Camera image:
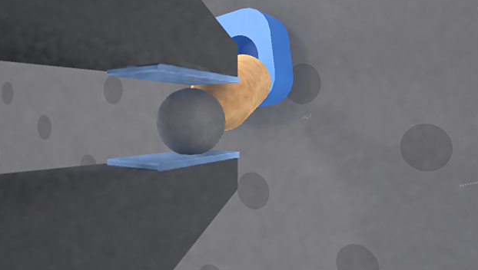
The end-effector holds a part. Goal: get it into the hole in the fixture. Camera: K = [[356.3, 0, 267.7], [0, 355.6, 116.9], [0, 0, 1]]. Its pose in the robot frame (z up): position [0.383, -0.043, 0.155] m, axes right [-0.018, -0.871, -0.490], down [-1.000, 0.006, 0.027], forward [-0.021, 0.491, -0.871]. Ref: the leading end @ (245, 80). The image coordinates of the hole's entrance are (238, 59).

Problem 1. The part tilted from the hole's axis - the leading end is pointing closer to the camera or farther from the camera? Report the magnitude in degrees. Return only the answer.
15.9° farther
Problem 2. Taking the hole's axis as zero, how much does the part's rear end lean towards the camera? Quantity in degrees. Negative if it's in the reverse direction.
15.9
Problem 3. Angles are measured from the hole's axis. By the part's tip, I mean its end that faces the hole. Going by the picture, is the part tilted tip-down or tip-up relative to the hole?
tip-up
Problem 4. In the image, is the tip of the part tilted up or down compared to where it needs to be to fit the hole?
up
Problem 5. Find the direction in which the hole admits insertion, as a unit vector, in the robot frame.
[0.00, 0.00, -1.00]
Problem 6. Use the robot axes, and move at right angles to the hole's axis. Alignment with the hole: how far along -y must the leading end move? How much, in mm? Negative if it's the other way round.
-10.4
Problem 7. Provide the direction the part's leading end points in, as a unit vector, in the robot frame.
[0.32, 0.20, -0.93]
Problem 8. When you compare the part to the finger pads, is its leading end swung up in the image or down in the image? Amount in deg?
19.9° up
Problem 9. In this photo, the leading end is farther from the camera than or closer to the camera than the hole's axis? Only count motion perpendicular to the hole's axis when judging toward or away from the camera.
Closer
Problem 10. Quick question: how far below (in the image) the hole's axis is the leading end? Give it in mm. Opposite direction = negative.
6.0
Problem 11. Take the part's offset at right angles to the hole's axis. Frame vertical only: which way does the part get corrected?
Toward the top
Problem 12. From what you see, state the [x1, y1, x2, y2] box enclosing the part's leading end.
[222, 56, 269, 104]
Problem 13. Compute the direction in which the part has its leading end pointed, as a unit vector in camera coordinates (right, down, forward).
[0.27, -0.34, 0.90]
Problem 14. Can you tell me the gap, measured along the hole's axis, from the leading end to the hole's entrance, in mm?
11.9
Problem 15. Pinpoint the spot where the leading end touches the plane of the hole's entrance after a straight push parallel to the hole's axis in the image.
(266, 83)
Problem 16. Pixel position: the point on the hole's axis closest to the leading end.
(215, 54)
